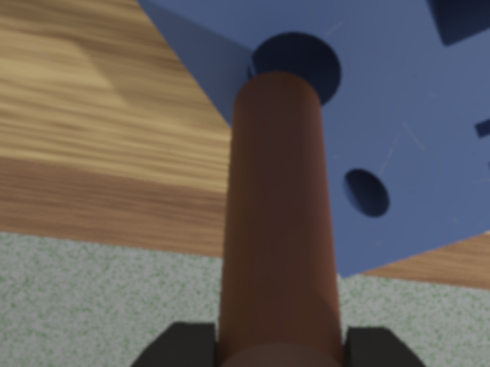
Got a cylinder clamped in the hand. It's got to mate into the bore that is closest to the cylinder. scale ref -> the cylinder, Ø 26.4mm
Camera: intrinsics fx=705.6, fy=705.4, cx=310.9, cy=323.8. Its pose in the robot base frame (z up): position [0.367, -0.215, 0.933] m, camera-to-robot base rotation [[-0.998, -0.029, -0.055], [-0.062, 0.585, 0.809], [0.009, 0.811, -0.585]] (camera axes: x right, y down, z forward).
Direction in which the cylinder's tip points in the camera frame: [-0.04, -0.73, 0.68]
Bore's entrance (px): [294, 75]
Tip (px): [276, 113]
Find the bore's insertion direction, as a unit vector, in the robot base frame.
[0.00, 0.00, -1.00]
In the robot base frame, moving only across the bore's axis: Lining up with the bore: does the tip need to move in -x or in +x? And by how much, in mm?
5 mm -x
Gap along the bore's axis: 5 mm
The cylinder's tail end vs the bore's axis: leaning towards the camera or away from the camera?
Towards
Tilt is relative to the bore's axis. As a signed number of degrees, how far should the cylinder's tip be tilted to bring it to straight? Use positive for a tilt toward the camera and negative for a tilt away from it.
+7°
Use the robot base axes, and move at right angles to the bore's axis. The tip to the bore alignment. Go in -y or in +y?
-y
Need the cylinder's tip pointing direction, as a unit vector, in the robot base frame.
[0.02, 0.13, -0.99]
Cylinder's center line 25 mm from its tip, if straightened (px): [275, 170]
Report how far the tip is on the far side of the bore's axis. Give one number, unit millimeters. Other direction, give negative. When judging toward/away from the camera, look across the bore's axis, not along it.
10
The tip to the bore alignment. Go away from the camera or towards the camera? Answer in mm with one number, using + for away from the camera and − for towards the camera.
-10
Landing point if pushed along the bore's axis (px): [277, 103]
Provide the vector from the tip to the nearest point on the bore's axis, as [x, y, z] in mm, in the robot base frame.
[-4.8, -10.2, 0.0]
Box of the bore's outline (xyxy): [247, 31, 341, 113]
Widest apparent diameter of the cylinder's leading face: 88 px
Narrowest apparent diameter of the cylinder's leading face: 79 px
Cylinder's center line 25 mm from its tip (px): [277, 161]
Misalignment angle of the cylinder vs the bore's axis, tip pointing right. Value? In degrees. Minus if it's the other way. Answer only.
-1
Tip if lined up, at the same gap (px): [294, 84]
